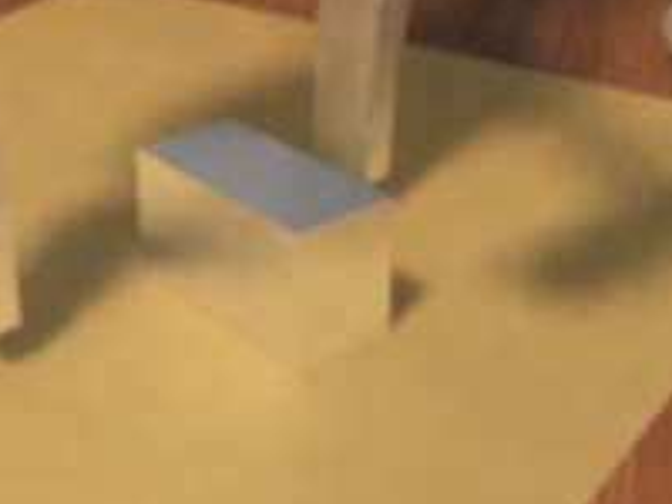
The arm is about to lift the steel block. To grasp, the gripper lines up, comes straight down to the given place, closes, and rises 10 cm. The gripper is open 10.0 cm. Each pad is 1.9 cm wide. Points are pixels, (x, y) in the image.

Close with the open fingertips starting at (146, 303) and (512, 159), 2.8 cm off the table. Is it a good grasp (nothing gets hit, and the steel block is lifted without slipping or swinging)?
Yes.
